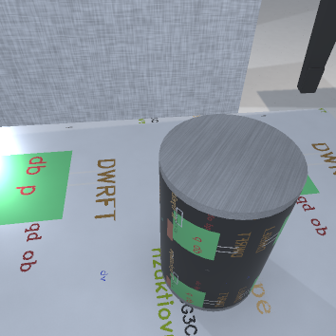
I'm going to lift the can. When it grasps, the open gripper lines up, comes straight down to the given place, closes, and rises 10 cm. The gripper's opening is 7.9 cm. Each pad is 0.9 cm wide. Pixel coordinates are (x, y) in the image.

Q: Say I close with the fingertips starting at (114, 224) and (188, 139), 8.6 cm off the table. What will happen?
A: It slips out as the fingers close.
